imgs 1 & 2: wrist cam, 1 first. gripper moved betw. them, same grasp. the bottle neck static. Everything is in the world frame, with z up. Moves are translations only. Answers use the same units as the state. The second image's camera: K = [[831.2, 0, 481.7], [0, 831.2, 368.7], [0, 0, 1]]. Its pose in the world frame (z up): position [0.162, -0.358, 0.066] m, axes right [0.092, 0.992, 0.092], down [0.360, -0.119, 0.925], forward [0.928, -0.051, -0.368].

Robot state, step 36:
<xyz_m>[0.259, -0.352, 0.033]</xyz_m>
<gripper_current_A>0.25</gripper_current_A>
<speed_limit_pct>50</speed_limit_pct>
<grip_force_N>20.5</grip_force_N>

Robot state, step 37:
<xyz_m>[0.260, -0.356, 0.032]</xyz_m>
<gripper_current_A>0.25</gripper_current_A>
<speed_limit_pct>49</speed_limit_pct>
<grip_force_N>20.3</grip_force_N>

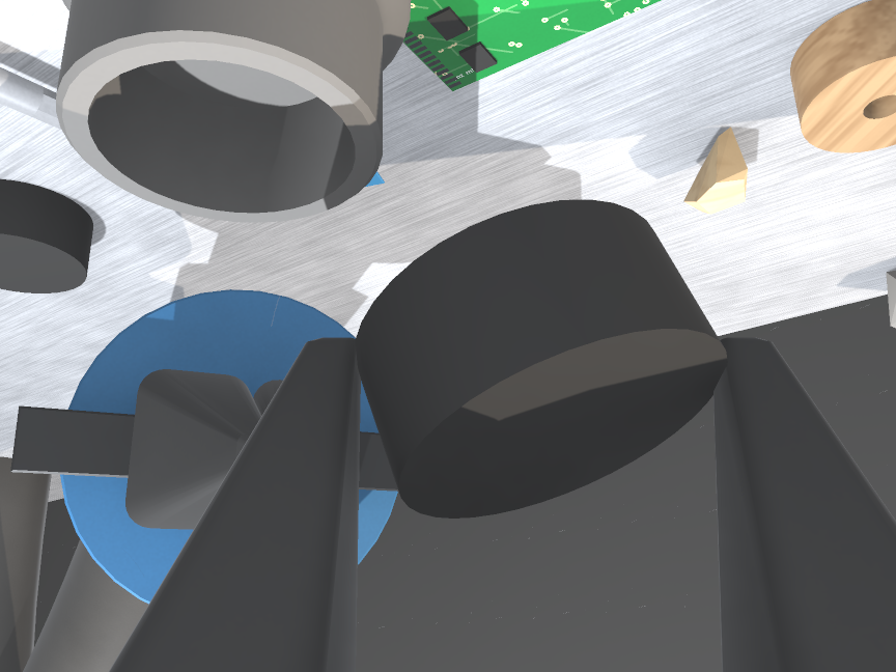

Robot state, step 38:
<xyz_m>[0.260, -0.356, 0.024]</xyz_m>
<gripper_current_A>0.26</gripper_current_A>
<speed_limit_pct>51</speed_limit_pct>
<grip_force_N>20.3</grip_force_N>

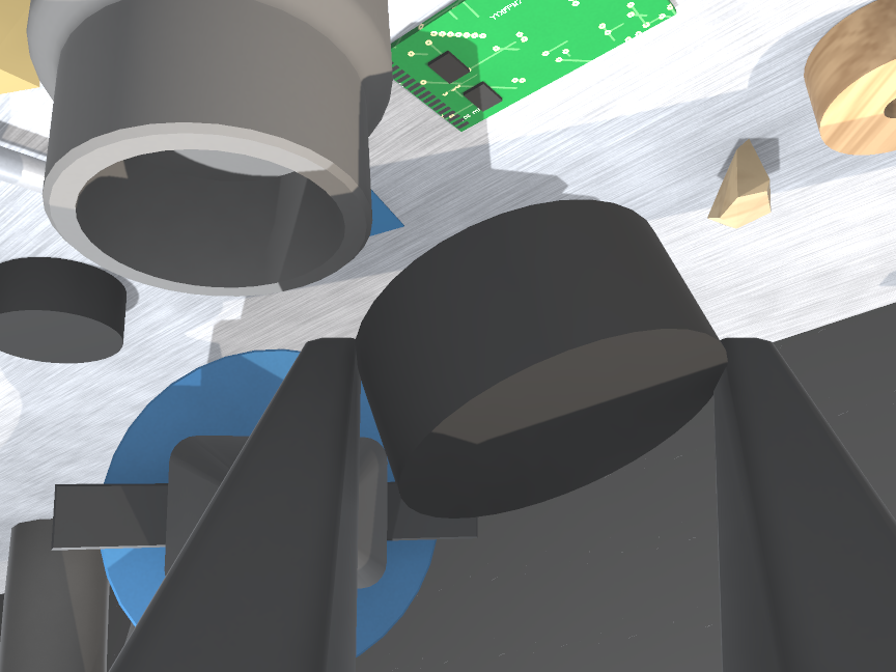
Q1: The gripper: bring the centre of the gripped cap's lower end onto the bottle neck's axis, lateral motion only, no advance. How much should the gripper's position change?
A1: [-0.016, -0.034, 0.000]
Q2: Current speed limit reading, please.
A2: 51%
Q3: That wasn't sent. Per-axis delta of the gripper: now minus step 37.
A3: [0.000, 0.000, -0.008]
